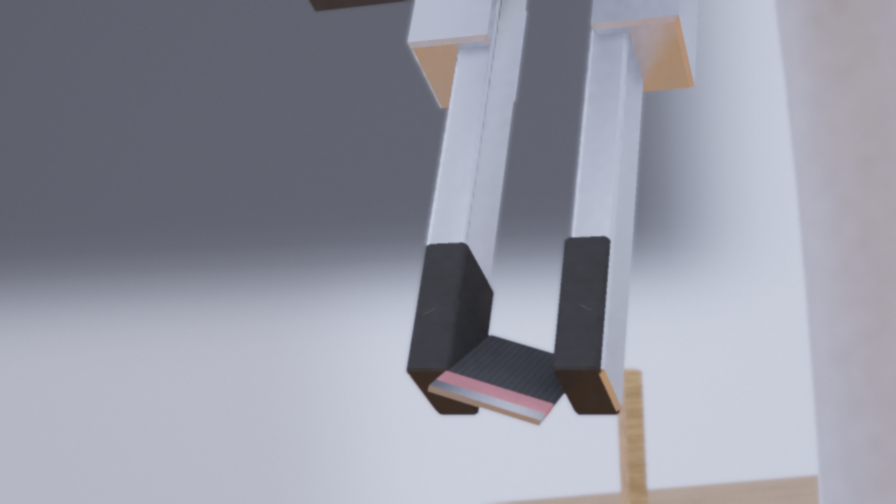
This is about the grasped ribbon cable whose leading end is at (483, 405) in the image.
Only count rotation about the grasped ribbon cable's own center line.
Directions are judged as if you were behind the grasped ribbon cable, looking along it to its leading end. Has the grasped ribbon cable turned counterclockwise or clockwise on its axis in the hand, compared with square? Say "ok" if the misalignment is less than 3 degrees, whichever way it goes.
counterclockwise
